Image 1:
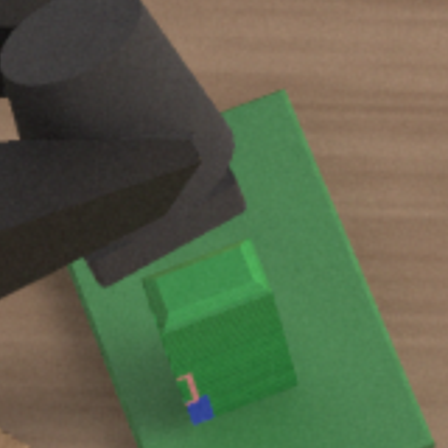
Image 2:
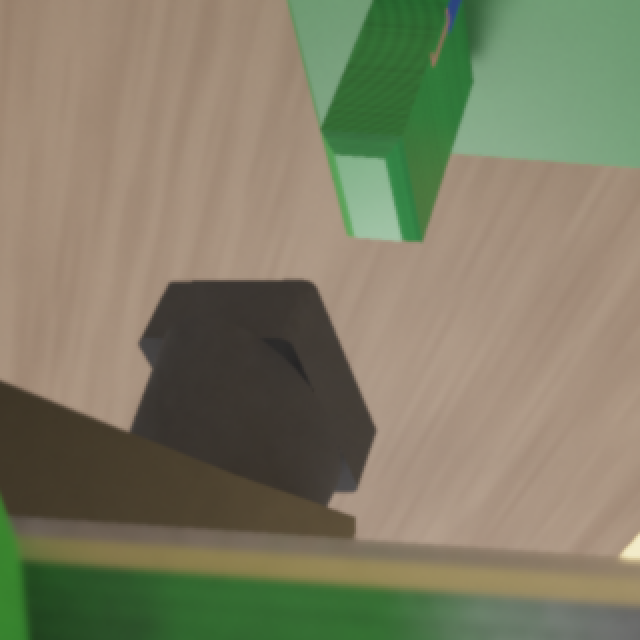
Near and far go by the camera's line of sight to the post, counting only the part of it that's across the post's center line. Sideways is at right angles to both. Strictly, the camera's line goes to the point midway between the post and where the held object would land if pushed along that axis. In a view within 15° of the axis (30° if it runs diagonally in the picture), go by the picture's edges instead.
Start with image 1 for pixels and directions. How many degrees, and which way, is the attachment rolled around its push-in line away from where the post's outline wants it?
7° counterclockwise.
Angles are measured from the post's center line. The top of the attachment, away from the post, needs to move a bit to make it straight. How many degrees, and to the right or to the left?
3° to the right
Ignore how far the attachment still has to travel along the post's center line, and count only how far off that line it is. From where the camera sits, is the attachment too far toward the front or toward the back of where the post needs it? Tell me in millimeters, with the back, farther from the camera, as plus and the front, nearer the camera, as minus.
-2.1 mm
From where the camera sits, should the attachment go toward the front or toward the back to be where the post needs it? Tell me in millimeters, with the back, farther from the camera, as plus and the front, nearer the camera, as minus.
+2.1 mm
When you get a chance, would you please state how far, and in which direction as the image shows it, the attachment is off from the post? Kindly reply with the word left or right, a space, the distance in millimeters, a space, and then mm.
left 4.3 mm
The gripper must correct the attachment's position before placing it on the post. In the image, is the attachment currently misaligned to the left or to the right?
To the left
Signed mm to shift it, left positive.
-4.3 mm
